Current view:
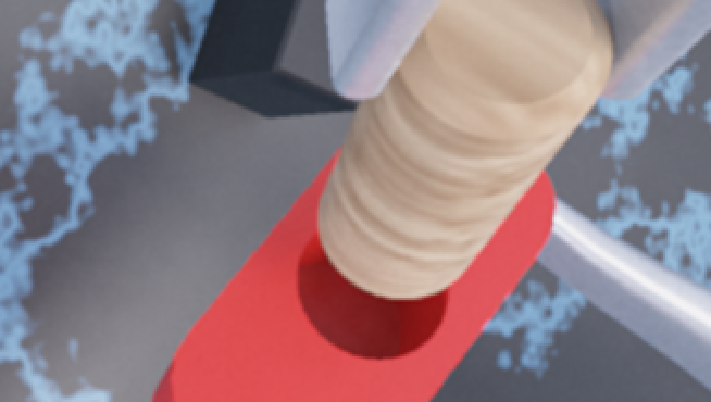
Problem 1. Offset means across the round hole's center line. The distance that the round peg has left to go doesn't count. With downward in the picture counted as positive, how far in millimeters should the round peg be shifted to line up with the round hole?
+3.2 mm
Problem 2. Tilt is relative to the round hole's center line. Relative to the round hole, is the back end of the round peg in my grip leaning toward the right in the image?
No
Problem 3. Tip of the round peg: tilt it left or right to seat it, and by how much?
Left by 5.2°
